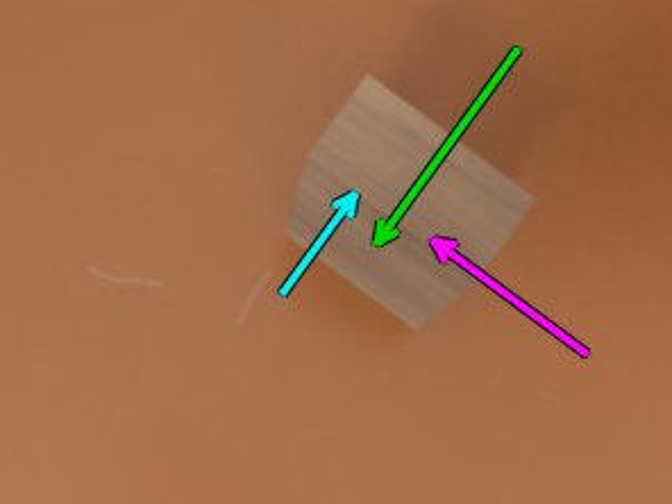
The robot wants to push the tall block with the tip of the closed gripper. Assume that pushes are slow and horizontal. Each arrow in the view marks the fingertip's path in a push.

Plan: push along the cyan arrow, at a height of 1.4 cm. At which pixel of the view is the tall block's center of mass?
(395, 218)

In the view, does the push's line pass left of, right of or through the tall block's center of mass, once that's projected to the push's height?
Left of it

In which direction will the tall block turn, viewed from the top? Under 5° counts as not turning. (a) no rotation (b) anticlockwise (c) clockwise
c
